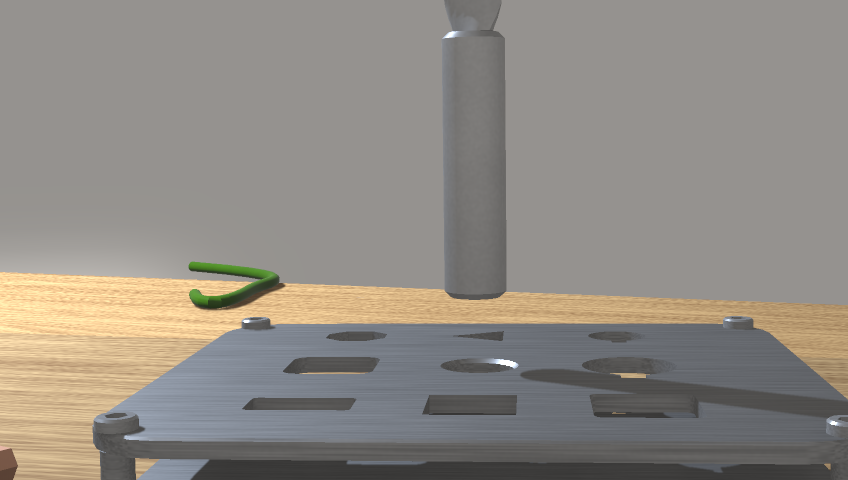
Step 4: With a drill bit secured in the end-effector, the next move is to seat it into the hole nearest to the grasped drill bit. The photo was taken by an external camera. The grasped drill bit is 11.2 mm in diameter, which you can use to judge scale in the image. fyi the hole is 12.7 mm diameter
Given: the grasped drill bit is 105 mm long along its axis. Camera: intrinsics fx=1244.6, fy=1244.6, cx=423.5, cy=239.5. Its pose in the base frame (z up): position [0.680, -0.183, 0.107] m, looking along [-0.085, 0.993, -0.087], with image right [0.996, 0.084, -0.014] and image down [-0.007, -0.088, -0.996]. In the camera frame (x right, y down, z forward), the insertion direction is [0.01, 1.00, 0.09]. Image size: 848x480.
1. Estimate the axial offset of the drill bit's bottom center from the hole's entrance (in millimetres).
12.7

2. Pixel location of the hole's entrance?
(479, 365)

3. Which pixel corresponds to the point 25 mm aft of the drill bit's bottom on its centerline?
(474, 157)

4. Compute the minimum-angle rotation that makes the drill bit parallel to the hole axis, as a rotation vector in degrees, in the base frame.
[0, 0, 0]

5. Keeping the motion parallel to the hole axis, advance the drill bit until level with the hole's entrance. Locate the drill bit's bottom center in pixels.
(476, 365)

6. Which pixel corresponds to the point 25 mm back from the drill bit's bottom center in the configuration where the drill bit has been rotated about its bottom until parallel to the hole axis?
(474, 157)

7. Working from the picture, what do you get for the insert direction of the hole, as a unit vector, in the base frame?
[0.00, 0.00, -1.00]

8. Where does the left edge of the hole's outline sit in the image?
(444, 365)

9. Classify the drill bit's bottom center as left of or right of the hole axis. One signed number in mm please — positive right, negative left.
-0.5

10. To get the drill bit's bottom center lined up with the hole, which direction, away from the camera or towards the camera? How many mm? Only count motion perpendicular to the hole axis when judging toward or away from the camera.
0.5 mm away

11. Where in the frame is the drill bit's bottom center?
(475, 296)

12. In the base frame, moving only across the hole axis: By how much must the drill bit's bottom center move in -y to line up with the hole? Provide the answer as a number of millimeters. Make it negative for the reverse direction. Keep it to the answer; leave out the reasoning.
-0.5

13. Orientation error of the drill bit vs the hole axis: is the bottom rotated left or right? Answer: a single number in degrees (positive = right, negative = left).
0

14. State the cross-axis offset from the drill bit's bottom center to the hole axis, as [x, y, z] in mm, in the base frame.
[0.5, 0.5, 0.0]
